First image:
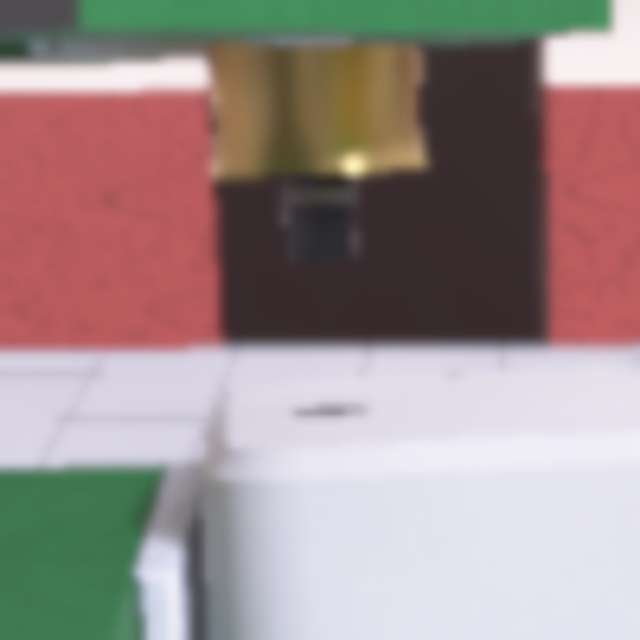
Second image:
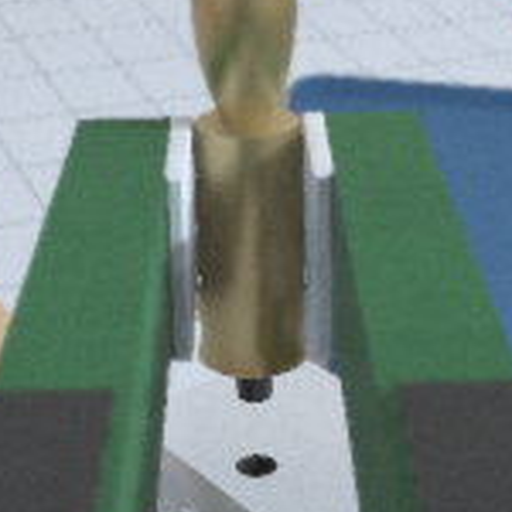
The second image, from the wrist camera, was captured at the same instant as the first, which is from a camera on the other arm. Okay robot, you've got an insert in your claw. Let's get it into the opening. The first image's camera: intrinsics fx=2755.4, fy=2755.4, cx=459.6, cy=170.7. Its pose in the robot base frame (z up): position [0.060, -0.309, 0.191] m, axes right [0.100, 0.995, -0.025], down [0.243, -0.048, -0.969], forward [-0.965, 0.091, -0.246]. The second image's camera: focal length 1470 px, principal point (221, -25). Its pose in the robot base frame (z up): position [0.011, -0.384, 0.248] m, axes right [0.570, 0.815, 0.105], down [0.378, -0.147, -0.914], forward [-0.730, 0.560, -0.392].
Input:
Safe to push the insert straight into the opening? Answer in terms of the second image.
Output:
Yes. It's lined up and straight, so slide it straight in.
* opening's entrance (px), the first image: (330, 411)
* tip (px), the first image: (323, 259)
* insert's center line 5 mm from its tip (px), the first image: (318, 165)
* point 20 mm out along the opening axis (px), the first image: (312, 33)
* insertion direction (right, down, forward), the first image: [0.05, 1.00, 0.02]
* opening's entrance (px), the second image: (256, 465)
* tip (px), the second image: (254, 394)
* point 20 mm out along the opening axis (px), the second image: (251, 285)
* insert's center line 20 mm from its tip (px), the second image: (249, 210)
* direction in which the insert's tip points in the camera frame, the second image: [0.03, 0.98, 0.22]
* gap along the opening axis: 8.0 mm
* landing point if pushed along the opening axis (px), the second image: (256, 465)
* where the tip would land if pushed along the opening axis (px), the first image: (330, 411)
